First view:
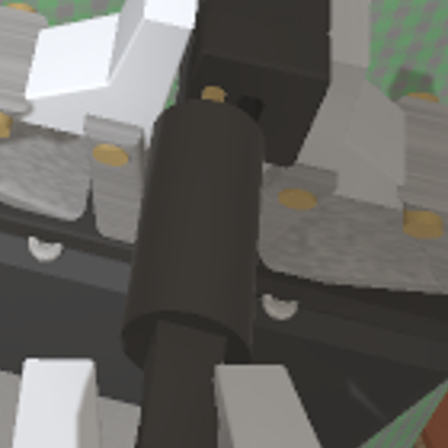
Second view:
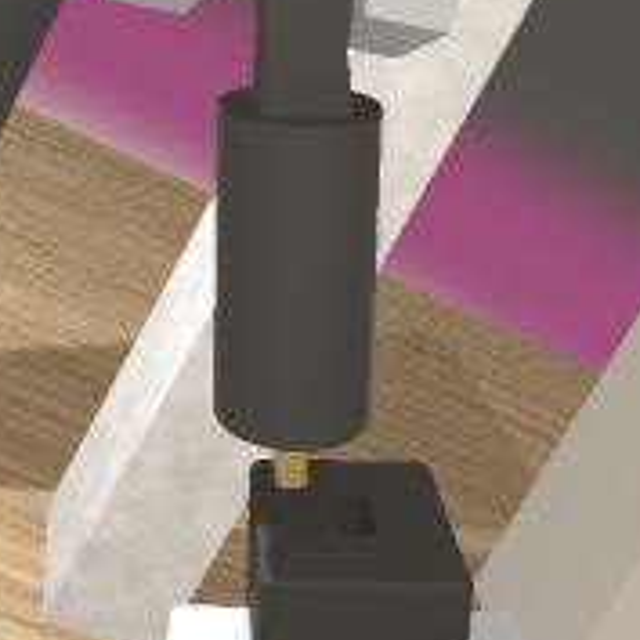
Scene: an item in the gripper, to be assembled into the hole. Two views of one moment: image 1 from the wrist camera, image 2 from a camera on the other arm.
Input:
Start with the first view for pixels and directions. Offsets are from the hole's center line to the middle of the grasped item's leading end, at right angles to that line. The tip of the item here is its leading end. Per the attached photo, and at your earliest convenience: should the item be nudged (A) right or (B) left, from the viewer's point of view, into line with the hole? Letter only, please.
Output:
A

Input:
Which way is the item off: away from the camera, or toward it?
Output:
toward

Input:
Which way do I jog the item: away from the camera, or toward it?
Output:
away

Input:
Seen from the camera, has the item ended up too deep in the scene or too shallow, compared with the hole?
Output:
Too shallow
